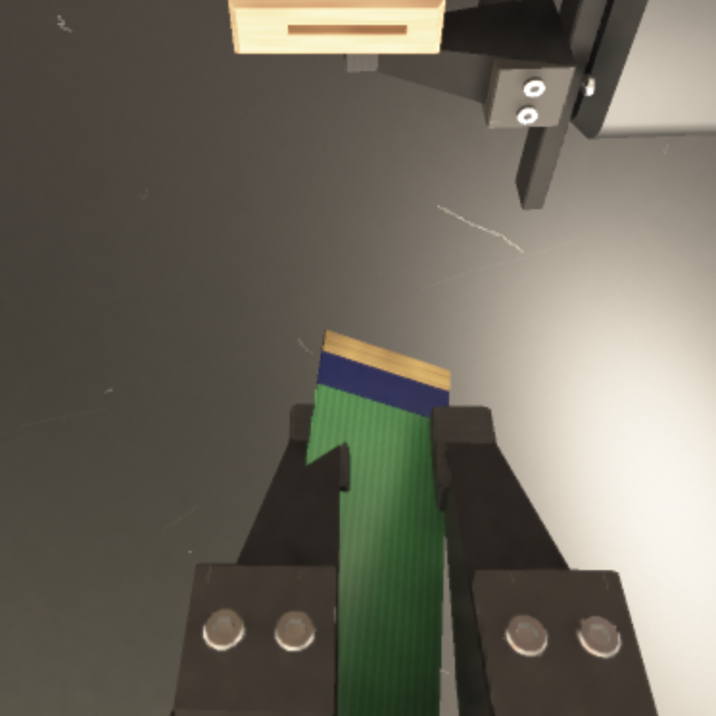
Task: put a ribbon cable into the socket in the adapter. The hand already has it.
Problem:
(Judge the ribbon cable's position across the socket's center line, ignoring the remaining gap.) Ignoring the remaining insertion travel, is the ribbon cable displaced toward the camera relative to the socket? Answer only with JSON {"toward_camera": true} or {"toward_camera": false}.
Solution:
{"toward_camera": false}

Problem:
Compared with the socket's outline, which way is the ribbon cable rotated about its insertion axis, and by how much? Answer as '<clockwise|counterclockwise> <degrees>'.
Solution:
clockwise 23.8

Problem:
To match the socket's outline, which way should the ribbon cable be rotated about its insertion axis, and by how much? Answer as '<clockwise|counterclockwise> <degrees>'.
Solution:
counterclockwise 23.8

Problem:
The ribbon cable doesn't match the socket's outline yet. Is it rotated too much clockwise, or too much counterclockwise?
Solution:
It's rotated too much clockwise.

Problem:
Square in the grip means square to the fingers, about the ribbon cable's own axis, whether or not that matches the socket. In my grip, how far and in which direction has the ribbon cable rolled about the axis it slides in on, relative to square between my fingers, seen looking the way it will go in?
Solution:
23.8° clockwise

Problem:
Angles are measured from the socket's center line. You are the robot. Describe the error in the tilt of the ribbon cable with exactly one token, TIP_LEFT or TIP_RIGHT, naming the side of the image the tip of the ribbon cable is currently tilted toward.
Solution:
TIP_RIGHT

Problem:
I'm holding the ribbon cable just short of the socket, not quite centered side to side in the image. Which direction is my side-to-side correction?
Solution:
Leftward.

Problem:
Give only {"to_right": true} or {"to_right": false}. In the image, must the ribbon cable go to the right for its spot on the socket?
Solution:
{"to_right": false}
